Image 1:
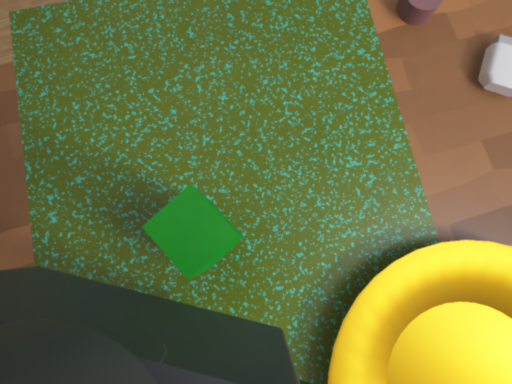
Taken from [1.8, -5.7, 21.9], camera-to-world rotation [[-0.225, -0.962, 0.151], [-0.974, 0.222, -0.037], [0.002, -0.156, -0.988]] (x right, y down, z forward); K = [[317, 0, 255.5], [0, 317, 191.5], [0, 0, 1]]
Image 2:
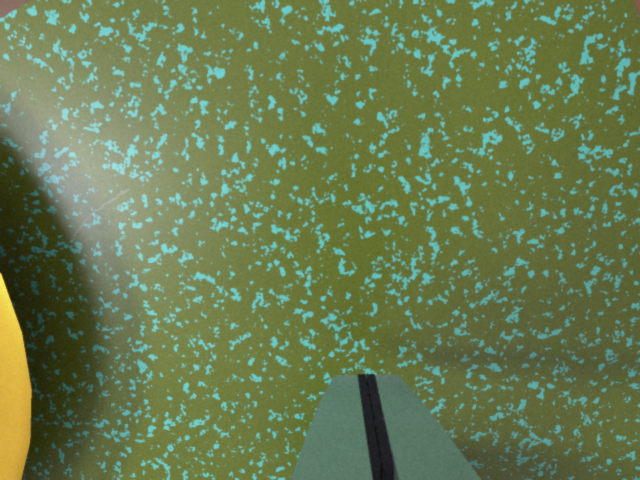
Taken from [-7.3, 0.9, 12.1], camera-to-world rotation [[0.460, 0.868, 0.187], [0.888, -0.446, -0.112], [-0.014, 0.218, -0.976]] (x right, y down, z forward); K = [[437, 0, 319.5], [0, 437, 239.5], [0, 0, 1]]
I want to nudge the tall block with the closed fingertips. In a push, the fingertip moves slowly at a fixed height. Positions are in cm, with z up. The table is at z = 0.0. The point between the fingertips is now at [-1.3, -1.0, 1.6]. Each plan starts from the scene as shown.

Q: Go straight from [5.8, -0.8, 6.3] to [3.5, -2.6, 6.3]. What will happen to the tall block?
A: It starts to tip over.

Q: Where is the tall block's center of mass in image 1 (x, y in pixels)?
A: [204, 233]

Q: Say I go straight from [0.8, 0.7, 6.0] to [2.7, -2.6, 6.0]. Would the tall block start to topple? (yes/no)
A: yes
